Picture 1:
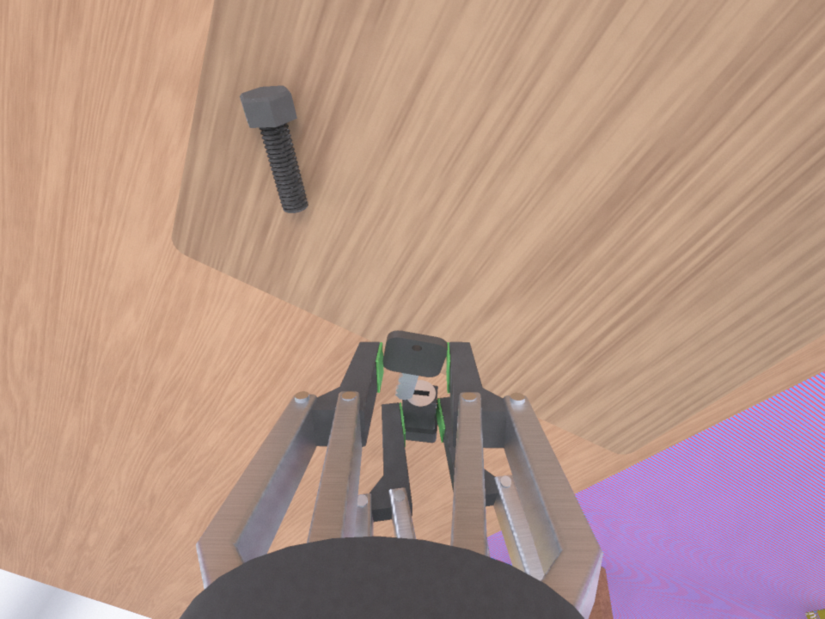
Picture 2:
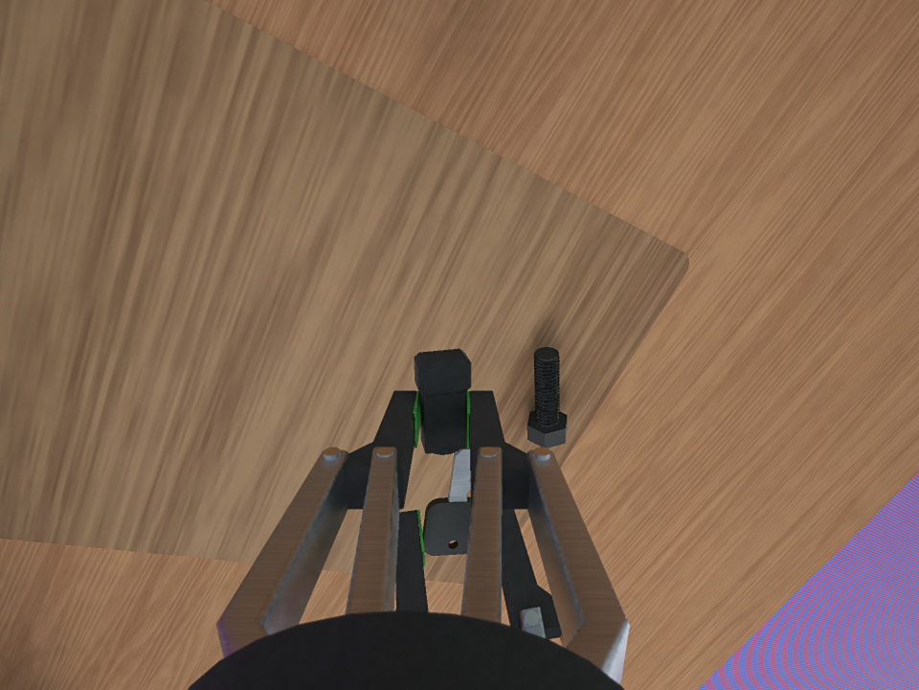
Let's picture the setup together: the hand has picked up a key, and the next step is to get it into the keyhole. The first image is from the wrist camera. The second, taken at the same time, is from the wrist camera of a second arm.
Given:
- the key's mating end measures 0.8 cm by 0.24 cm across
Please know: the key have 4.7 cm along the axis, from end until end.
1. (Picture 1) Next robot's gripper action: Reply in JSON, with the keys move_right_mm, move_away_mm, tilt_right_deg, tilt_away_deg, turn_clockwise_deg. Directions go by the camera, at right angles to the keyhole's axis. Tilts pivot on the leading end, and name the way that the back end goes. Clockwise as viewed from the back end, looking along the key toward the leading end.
{"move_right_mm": 8.1, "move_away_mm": 2.7, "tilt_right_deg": -8, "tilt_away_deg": 3, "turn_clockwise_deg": 1}
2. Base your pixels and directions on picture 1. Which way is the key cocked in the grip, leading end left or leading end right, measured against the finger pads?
Left
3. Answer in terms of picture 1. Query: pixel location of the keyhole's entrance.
(420, 392)
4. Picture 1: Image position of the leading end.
(402, 397)
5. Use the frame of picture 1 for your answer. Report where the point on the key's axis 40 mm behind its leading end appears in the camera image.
(416, 347)
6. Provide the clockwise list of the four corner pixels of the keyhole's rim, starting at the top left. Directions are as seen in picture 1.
(411, 389), (429, 391), (429, 396), (411, 394)
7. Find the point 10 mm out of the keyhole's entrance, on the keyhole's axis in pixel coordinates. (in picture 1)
(421, 380)
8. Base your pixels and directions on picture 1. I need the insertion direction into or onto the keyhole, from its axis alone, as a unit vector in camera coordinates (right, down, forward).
[-0.02, 0.68, 0.73]
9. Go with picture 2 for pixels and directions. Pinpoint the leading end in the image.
(466, 447)
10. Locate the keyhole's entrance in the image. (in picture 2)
(443, 444)
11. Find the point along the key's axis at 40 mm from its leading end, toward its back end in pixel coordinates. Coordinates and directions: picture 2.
(452, 537)
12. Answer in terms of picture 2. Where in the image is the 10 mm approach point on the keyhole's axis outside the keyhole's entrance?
(444, 467)
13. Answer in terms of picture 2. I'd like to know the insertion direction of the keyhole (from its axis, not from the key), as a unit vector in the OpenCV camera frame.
[0.00, -0.93, -0.36]
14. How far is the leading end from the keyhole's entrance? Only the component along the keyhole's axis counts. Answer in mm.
0.4 mm
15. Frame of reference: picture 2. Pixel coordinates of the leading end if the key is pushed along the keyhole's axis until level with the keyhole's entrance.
(466, 446)
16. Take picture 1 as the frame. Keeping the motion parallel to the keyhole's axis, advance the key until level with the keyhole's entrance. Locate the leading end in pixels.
(402, 397)
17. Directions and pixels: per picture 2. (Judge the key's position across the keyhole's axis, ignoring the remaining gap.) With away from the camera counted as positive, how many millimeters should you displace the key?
1.7 mm
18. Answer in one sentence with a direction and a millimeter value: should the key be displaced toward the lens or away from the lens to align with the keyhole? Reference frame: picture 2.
It should be displaced 1.7 mm away from the lens.
